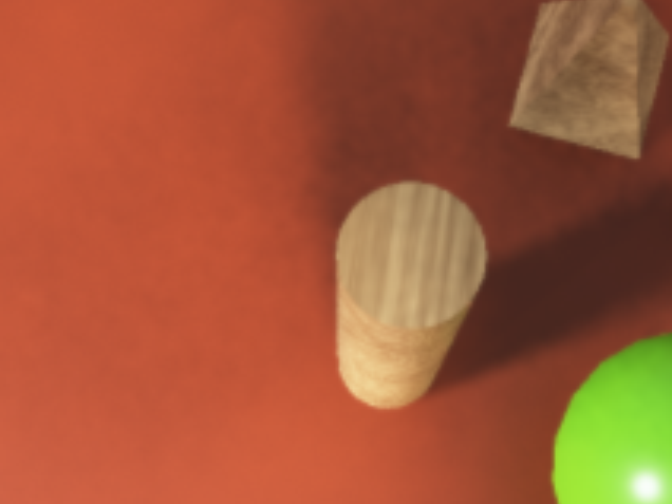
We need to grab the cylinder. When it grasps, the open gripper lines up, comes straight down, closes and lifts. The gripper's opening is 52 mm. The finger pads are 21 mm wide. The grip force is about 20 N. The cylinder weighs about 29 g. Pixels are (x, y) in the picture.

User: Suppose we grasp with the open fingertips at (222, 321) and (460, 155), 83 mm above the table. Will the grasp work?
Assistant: No
